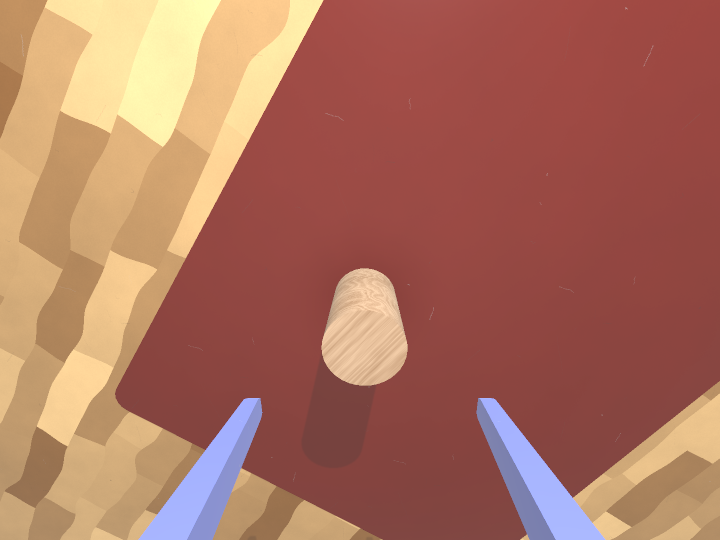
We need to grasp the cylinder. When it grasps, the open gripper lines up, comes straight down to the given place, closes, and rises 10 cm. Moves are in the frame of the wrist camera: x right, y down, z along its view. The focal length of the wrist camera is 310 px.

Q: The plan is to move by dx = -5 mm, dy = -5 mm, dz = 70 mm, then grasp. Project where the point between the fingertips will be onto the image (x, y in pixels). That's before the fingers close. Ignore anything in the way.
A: [356, 345]

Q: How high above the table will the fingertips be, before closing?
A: 50 mm

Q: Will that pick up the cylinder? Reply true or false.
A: true
